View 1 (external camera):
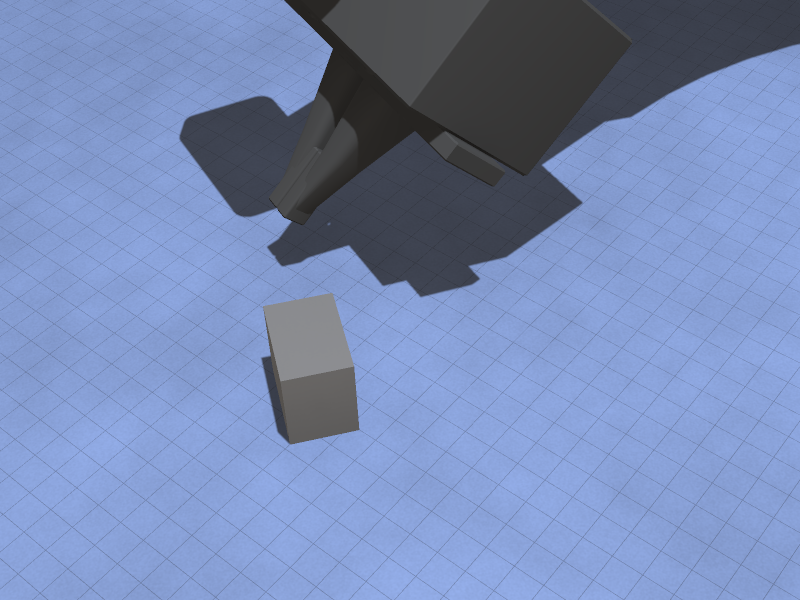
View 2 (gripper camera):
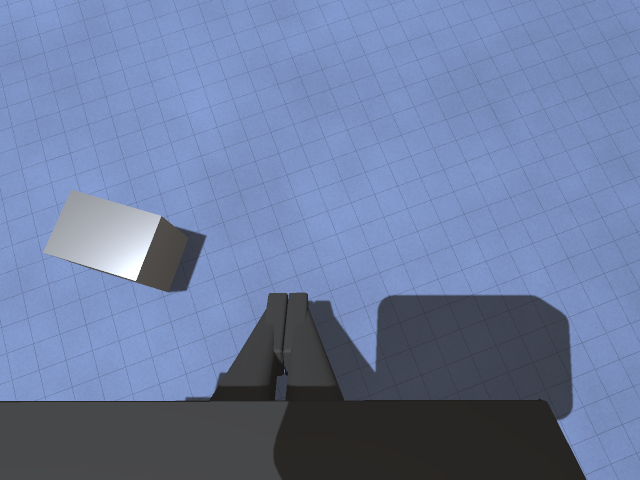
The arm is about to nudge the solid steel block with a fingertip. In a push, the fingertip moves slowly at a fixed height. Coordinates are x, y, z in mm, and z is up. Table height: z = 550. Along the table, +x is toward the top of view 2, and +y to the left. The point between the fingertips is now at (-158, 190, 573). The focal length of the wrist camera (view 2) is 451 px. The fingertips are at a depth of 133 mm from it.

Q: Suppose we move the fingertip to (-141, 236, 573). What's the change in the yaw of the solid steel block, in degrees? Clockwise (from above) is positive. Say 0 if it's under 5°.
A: 0

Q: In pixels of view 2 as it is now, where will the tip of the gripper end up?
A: (136, 248)

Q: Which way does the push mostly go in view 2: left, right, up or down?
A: left

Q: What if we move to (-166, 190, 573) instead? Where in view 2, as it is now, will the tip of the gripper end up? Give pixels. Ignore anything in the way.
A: (288, 335)
